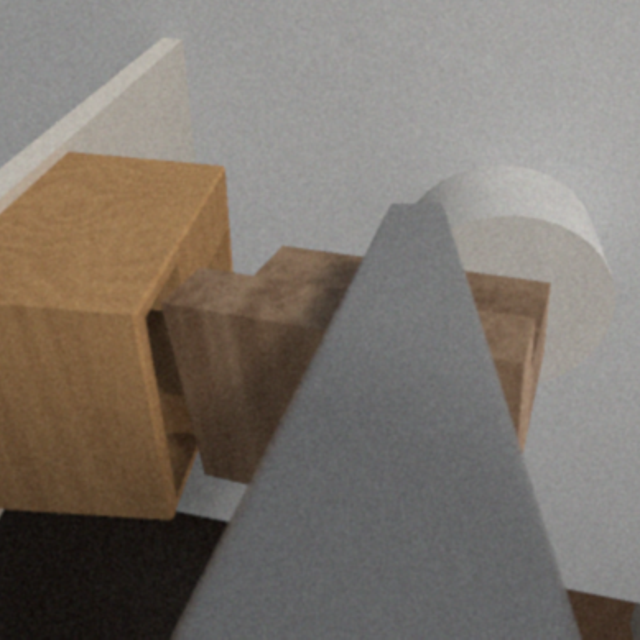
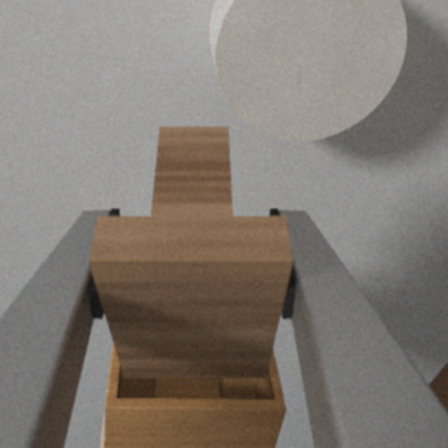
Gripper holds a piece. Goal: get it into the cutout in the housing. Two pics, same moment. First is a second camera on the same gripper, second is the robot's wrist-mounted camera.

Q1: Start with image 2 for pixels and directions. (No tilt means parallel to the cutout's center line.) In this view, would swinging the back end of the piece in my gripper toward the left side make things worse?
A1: Yes
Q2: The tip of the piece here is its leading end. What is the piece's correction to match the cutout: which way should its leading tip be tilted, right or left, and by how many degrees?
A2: Left, 4 degrees
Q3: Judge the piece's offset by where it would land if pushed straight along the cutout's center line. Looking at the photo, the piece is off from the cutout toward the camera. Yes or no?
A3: No
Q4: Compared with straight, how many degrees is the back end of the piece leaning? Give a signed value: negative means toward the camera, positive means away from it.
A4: -16°
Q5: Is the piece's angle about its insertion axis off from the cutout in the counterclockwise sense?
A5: No.
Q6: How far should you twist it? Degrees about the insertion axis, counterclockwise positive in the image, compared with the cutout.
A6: +3
